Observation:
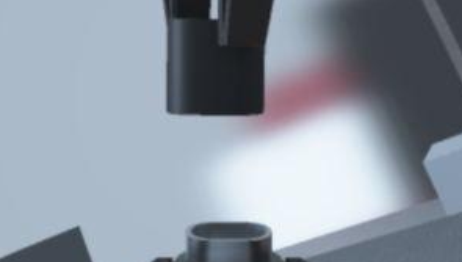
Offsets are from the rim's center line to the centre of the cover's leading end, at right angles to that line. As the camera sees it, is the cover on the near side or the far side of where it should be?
the far side
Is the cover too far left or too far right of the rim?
left
